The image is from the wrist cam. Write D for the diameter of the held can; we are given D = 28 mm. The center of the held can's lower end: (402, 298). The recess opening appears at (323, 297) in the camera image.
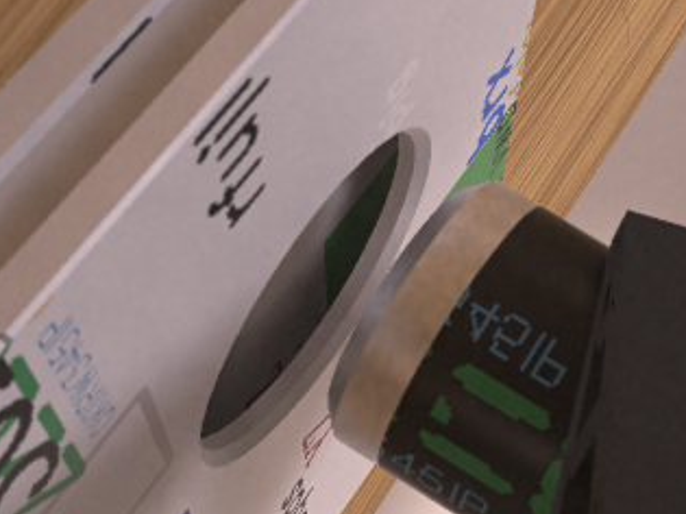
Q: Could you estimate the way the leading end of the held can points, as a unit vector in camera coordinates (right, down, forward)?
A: [-0.85, -0.51, 0.10]
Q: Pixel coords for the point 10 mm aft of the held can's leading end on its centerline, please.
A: (494, 355)
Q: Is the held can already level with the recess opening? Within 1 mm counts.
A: No
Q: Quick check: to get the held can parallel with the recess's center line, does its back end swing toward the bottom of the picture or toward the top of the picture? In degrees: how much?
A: 0 degrees
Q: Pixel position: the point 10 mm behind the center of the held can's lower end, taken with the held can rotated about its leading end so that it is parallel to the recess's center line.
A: (494, 354)
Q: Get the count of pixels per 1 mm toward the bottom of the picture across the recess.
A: 10.8
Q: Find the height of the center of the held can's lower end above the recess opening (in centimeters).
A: 0.68
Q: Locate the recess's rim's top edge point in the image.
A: (421, 143)
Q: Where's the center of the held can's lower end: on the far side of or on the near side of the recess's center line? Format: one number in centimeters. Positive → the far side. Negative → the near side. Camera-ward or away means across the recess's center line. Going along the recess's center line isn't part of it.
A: -0.16
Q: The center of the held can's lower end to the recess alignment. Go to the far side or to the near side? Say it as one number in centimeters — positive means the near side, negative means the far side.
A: -0.16
